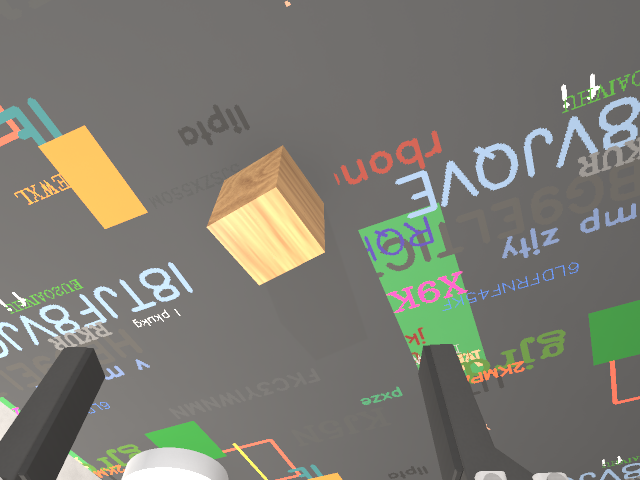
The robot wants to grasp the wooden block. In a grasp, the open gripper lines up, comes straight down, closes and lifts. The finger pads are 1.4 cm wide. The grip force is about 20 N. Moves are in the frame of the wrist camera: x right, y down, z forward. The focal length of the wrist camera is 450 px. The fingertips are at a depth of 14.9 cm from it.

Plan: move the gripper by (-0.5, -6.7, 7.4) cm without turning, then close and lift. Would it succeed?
Yes

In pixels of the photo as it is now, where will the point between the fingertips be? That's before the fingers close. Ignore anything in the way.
(269, 185)

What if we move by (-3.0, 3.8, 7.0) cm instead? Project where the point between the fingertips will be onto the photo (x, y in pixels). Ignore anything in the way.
(217, 400)

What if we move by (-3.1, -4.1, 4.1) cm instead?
(198, 238)
